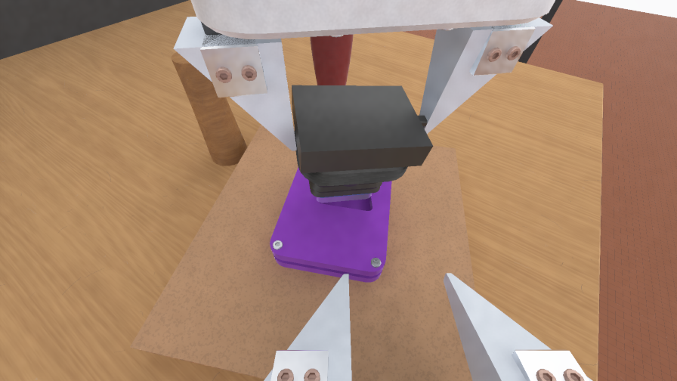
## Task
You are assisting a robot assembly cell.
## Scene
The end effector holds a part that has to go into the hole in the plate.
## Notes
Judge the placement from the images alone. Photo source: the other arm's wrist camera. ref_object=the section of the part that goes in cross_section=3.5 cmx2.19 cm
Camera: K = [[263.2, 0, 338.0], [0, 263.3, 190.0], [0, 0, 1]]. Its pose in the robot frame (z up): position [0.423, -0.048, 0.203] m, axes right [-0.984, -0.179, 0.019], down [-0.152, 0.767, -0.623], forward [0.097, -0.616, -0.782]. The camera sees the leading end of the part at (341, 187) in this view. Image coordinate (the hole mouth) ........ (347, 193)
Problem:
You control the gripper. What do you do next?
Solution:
Tilt the part's back end 6.6 deg left and 3.1 deg farther from the camera, pivoting on its tip. Roll it 21.3 deg clockwise, as seen from its back end. Shift the part 0.0040 m right. Then push it straight in.

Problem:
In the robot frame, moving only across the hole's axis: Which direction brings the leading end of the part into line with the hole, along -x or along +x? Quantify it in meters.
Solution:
0.0039 m -x

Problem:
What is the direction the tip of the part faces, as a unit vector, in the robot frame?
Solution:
[0.12, -0.04, -0.99]

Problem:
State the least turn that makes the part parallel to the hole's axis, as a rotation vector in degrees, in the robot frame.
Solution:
[2, 7, 0]

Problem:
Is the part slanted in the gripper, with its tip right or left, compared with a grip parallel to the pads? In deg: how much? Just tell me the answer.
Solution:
5.6 deg left
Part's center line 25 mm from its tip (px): (347, 161)
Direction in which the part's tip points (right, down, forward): [-0.13, 0.57, 0.81]
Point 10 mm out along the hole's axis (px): (347, 183)
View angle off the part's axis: 36.6 deg
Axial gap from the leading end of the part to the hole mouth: 0.0064 m
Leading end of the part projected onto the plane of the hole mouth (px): (341, 193)
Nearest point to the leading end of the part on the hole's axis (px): (347, 187)
